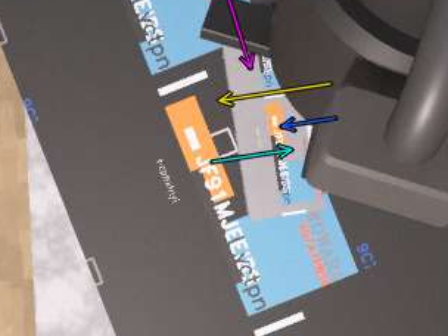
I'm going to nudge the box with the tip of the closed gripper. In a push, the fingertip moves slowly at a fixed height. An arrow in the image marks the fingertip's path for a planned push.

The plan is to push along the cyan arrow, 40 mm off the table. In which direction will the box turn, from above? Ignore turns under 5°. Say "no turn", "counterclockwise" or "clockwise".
counterclockwise
